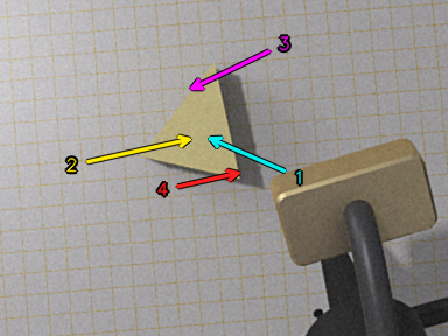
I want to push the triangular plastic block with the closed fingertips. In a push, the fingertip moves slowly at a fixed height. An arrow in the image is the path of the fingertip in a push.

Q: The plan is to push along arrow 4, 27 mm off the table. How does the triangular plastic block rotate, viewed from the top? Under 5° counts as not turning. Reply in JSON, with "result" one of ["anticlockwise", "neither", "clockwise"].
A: {"result": "anticlockwise"}
